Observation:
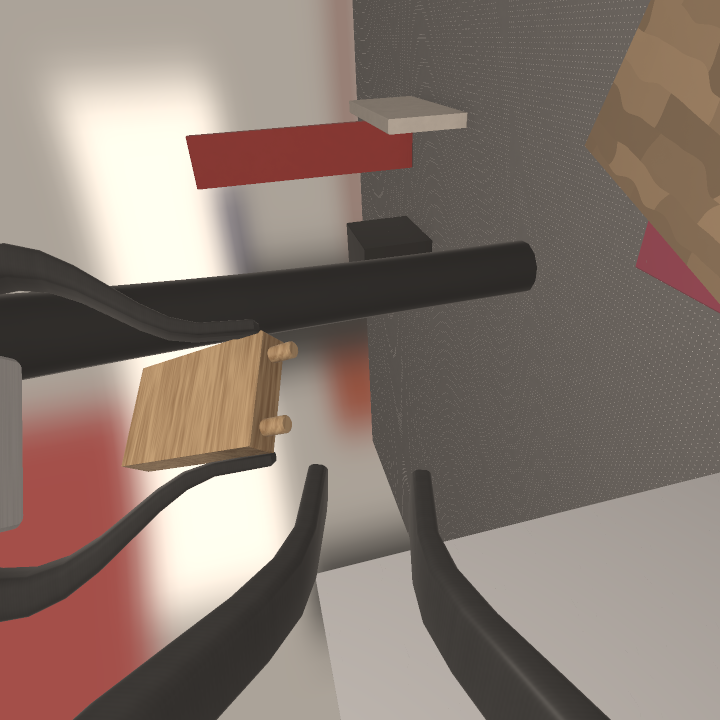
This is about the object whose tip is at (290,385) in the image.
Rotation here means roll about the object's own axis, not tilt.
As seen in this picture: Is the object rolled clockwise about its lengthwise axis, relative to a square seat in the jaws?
yes

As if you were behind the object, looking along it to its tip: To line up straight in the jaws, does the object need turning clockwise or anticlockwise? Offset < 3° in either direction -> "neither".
clockwise

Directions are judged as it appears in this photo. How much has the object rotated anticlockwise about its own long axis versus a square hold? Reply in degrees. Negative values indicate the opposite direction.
-19.4
